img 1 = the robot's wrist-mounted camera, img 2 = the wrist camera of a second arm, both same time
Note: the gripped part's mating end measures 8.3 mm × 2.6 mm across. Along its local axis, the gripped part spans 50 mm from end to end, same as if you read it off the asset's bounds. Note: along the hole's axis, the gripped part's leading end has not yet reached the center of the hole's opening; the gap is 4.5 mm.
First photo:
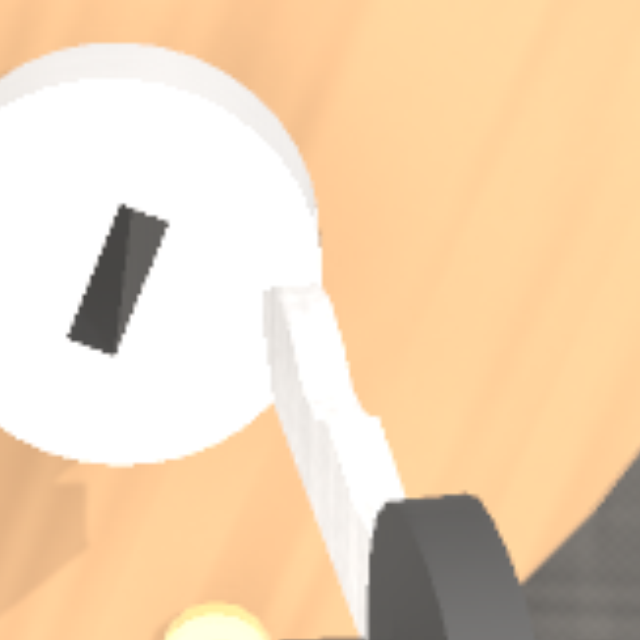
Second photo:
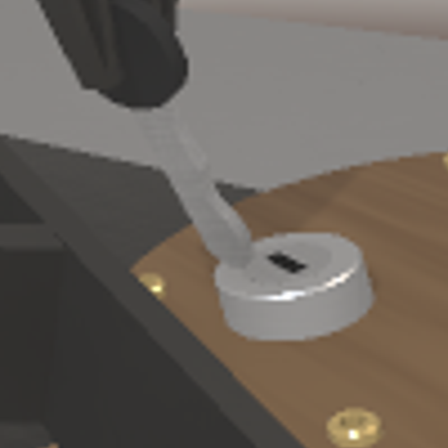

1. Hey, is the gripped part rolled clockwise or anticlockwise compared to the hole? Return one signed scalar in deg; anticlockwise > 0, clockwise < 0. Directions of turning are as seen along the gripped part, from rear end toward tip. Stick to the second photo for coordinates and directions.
23
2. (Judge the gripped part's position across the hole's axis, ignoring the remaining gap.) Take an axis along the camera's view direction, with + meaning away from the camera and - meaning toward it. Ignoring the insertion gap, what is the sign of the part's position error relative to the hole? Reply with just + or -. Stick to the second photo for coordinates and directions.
-
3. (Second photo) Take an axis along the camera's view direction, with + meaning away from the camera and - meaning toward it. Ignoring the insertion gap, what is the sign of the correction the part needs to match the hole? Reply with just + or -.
+
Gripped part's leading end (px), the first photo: x=285, y=307
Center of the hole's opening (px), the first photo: x=117, y=280
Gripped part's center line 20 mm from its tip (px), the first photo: x=360, y=494
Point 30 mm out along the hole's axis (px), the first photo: x=90, y=503
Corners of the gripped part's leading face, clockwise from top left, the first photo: x=262, y=289, x=308, y=285, x=308, y=325, x=262, y=329
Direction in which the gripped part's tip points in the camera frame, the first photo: [-0.22, -0.55, 0.80]
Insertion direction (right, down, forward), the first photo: [-0.06, -0.46, 0.89]
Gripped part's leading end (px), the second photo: x=242, y=263
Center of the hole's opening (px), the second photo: x=285, y=263
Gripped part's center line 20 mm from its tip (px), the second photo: x=183, y=157
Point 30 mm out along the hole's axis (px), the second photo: x=236, y=91
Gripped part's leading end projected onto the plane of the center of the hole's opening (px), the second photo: x=250, y=289
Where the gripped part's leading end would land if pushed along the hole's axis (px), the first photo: x=284, y=279
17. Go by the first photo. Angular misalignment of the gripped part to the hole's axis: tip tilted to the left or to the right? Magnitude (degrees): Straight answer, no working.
10° left
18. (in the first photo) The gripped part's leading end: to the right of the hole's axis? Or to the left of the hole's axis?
Right
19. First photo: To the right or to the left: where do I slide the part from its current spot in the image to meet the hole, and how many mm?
To the left, 9 mm
